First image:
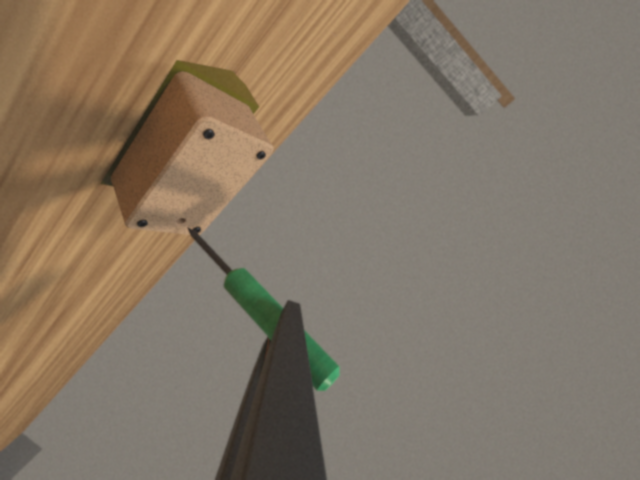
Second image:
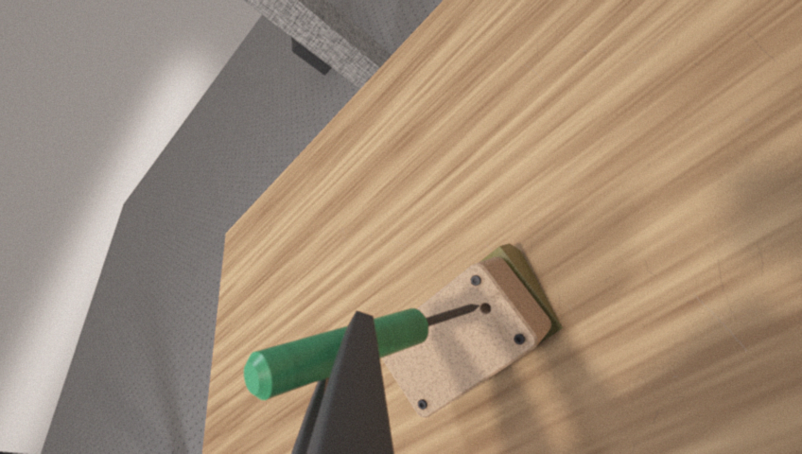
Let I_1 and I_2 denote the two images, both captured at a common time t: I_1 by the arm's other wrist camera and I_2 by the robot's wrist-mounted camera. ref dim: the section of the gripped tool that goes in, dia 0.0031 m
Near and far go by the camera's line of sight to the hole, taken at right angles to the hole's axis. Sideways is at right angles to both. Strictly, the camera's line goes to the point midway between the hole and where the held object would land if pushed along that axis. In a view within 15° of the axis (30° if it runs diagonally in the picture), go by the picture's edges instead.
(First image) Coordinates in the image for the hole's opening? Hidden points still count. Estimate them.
(180, 221)
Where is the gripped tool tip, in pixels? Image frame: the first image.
(187, 227)
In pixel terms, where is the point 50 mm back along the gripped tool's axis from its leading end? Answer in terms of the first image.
(260, 305)
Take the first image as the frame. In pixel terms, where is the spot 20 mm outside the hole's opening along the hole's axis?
(195, 258)
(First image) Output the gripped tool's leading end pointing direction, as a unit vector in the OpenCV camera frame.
[-0.70, -0.62, 0.35]
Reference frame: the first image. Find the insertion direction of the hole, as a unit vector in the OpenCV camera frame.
[-0.47, -0.79, 0.40]
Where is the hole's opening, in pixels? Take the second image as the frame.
(485, 308)
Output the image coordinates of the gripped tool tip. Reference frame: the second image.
(479, 305)
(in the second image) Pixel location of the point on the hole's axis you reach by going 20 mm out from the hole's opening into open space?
(467, 320)
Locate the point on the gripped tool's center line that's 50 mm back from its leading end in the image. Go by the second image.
(378, 337)
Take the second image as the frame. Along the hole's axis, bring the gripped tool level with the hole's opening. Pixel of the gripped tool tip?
(482, 303)
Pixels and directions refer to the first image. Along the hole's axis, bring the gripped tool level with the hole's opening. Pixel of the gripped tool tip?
(185, 221)
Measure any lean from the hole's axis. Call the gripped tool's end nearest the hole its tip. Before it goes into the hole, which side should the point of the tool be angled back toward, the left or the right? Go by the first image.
It should be angled back toward the right.
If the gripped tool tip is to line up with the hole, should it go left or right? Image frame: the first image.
Left
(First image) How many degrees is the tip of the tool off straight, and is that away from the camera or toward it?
5°, away from the camera
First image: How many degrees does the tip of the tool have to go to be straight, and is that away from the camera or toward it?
5°, toward the camera
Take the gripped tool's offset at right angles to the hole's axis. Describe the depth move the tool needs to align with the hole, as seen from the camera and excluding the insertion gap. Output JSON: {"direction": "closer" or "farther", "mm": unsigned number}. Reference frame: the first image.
{"direction": "closer", "mm": 1.4}
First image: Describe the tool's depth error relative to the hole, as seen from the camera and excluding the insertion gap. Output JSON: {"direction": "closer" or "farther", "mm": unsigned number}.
{"direction": "farther", "mm": 1.4}
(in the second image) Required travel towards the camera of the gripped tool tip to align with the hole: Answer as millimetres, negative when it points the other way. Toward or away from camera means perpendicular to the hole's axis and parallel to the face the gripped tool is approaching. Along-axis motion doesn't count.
0.3
